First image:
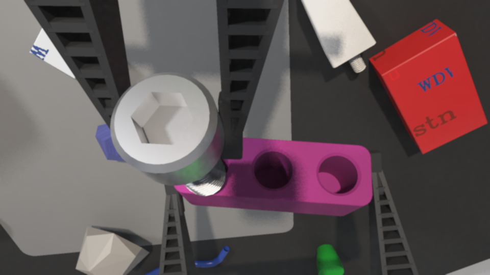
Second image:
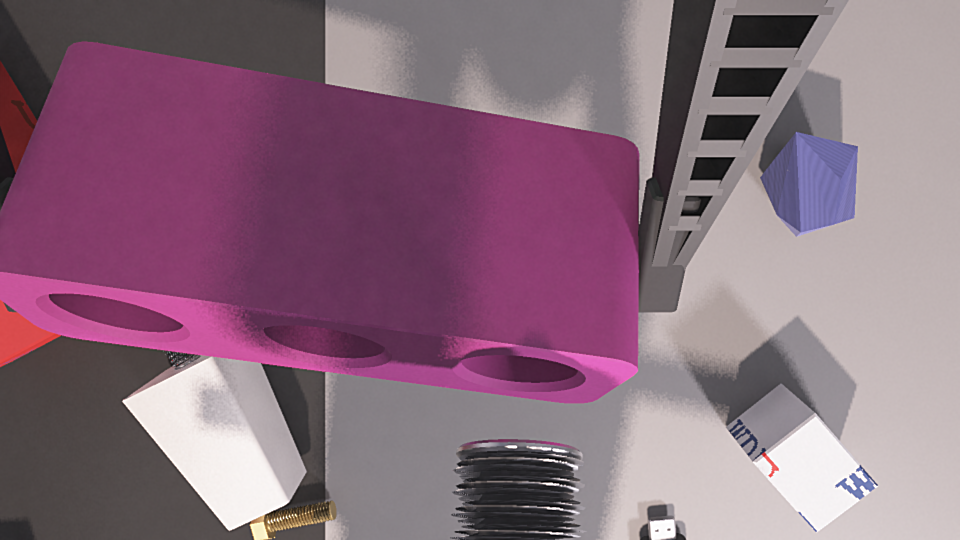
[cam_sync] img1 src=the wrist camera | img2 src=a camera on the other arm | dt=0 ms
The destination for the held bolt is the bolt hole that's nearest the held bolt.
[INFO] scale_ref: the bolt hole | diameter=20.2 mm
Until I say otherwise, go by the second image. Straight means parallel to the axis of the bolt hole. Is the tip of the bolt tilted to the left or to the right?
The tip is tilted to the left.

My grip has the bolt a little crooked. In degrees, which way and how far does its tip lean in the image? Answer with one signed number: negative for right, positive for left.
3°

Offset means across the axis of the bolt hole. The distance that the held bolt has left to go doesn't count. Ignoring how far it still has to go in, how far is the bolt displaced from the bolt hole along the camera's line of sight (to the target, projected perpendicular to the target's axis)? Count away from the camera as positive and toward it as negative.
-9 mm

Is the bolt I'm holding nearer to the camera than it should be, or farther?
It's nearer than it should be.

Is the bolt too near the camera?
Yes

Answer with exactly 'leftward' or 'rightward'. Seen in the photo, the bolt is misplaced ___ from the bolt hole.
rightward
